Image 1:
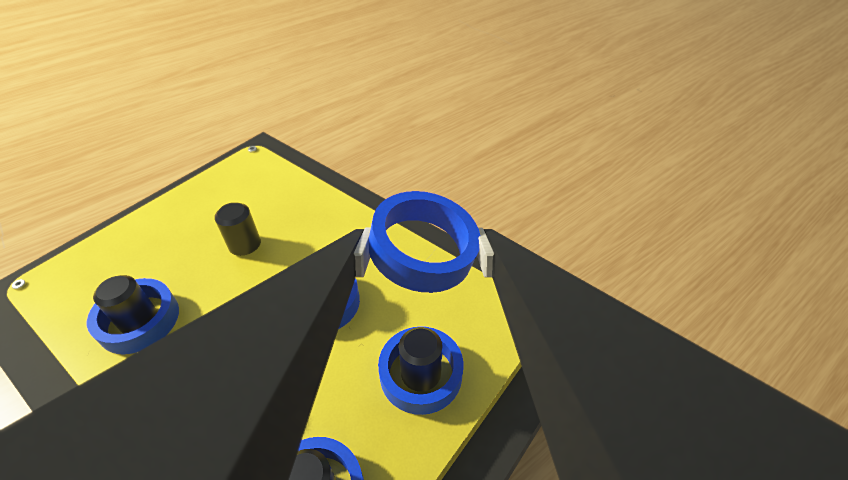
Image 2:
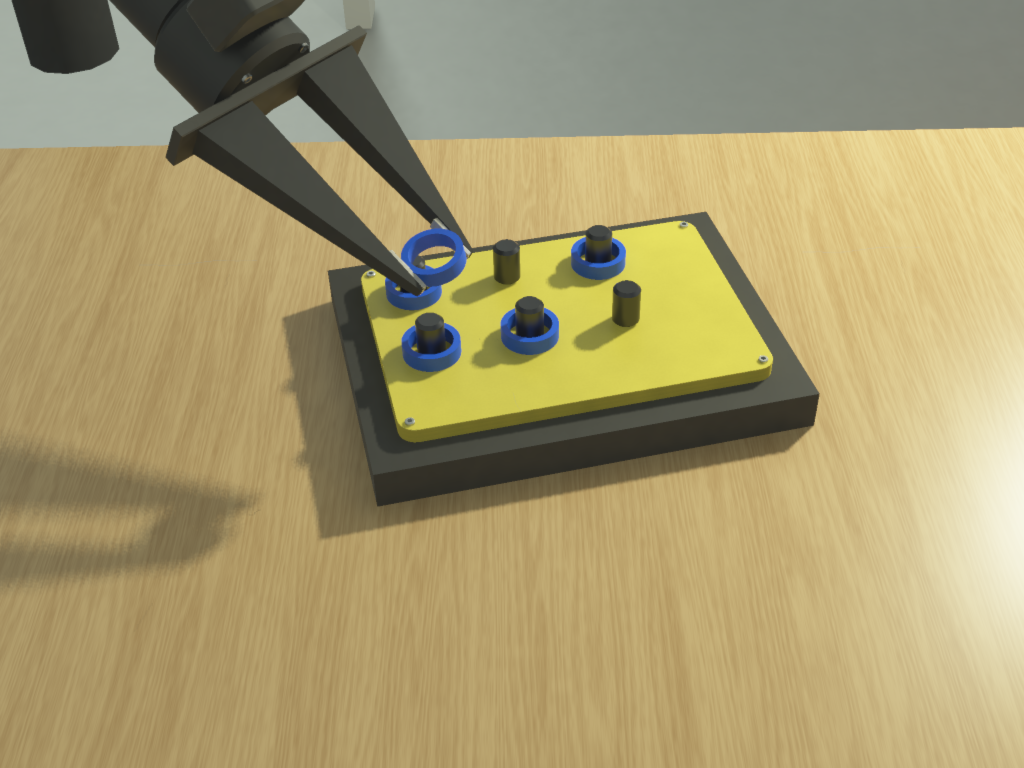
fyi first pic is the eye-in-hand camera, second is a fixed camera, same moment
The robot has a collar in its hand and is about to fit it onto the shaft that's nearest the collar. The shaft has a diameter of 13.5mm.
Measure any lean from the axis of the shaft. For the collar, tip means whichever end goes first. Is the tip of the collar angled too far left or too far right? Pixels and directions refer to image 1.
Too far left

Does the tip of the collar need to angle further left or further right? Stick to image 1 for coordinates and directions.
Further right

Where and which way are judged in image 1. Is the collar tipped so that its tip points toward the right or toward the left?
Its tip points toward the left.

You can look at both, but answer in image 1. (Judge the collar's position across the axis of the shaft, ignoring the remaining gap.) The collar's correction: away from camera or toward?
Toward the camera.

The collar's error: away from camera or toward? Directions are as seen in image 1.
Away from the camera.

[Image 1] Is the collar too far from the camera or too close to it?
Too far from the camera, by 7.0 mm.
